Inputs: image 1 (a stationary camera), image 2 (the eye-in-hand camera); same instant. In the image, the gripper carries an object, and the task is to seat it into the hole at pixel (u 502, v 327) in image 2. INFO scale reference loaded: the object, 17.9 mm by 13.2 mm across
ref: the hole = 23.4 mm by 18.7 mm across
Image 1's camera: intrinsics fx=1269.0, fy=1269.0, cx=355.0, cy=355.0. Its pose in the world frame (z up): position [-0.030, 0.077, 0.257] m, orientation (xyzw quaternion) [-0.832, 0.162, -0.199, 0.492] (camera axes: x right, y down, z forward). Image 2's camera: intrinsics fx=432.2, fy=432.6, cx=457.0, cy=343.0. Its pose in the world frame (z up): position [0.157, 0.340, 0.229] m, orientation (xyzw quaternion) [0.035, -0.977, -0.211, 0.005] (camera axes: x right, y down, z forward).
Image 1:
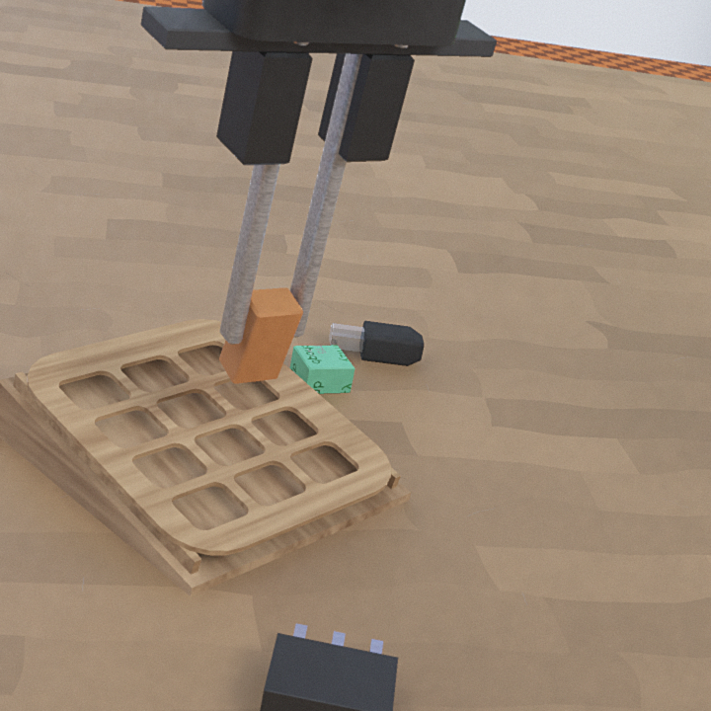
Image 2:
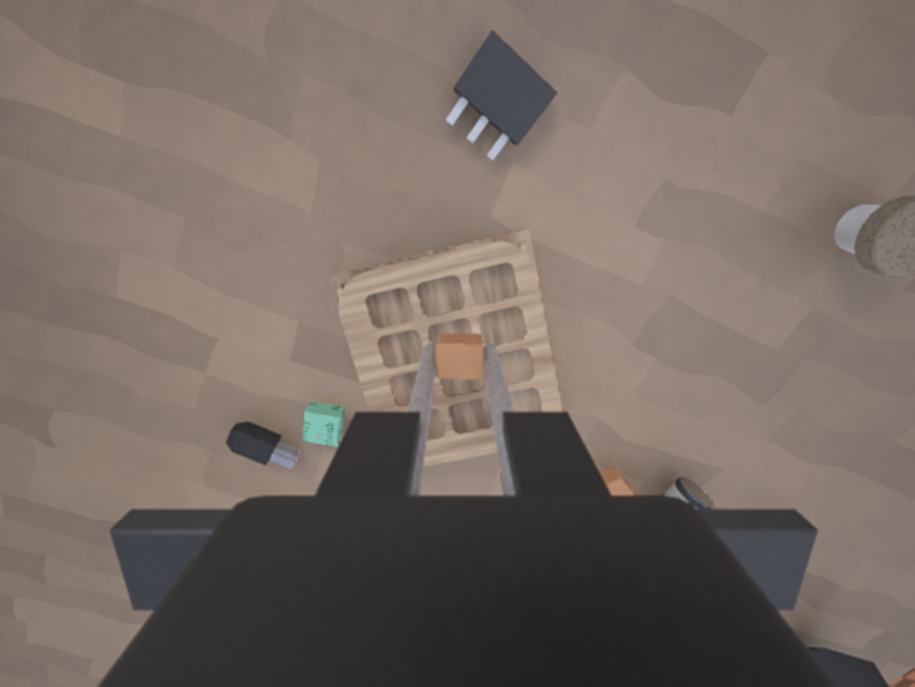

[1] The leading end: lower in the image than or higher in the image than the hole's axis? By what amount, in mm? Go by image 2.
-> 0.6 mm lower
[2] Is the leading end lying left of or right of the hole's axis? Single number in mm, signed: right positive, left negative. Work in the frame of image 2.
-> -20.6
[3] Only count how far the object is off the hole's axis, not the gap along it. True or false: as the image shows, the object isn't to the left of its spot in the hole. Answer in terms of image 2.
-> False
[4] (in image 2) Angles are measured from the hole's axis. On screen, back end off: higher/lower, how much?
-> Higher, 7°
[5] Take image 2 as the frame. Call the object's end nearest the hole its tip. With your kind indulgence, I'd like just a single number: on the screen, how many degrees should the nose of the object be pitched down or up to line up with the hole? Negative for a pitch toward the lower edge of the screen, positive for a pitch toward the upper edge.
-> +7°
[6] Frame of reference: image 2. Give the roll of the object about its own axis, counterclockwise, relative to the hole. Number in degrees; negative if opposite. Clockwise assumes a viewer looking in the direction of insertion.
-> -14
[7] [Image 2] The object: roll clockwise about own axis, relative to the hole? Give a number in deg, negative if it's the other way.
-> 14
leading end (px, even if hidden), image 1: (247, 369)
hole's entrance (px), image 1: (170, 465)
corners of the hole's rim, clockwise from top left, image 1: (127, 458), (180, 440), (212, 472), (159, 490)
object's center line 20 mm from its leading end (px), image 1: (263, 326)
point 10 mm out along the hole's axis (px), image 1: (176, 443)
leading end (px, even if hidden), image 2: (460, 348)
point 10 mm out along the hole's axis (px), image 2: (503, 331)
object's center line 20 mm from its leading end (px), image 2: (460, 356)
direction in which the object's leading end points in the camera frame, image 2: [0.02, -0.15, 0.99]
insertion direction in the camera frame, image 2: [0.04, -0.26, 0.96]
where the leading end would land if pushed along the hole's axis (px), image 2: (463, 327)
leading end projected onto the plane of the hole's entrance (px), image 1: (221, 456)
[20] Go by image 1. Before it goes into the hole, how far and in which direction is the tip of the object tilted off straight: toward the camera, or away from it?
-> 6° away from the camera
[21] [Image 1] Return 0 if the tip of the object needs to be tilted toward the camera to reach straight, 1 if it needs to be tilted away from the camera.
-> 0
